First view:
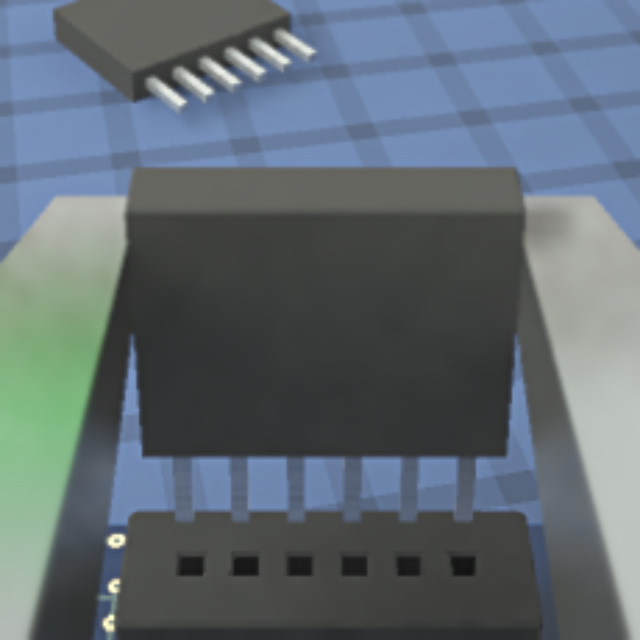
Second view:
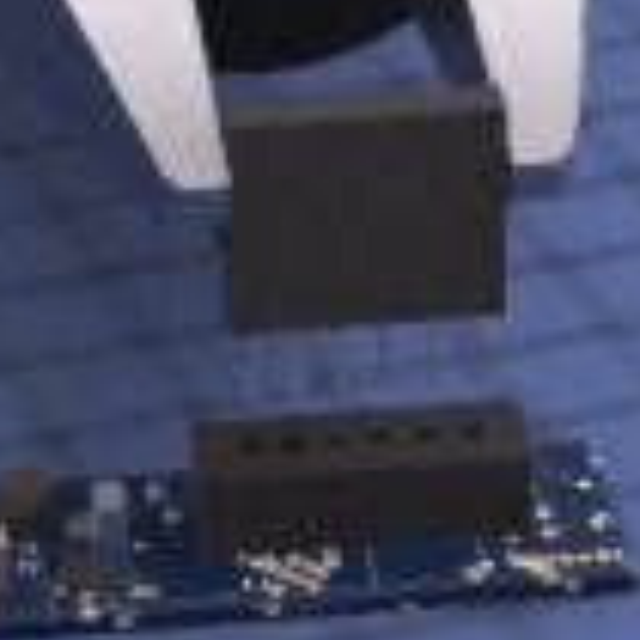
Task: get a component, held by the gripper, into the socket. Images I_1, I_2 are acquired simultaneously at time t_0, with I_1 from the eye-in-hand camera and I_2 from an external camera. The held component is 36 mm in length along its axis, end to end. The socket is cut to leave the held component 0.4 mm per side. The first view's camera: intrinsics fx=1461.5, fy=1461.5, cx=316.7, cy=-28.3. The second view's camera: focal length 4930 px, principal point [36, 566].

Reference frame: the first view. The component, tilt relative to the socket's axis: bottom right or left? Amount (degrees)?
0°

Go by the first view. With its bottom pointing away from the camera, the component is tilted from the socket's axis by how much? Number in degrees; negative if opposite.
0

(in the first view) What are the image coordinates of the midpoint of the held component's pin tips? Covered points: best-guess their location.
[324, 514]

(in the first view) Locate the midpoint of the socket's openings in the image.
[327, 563]

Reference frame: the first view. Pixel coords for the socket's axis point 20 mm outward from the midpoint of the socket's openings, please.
[328, 402]

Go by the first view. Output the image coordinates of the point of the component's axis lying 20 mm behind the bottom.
[324, 345]

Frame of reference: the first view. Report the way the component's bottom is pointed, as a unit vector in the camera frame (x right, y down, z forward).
[0.00, 0.89, 0.46]

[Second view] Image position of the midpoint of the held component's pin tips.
[363, 389]

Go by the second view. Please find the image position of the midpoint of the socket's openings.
[360, 437]

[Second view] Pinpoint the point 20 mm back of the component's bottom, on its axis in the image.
[363, 235]

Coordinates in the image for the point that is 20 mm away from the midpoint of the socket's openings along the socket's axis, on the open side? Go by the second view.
[360, 285]

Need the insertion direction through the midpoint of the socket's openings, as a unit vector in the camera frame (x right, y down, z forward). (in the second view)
[0.04, 0.84, 0.53]

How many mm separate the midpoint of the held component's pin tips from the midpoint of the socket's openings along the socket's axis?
6 mm

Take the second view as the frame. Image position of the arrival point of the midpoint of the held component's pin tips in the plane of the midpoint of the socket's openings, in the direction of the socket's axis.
[363, 437]

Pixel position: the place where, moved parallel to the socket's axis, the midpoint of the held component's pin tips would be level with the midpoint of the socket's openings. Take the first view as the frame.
[323, 563]

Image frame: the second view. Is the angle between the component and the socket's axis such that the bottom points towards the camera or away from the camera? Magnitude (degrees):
0°
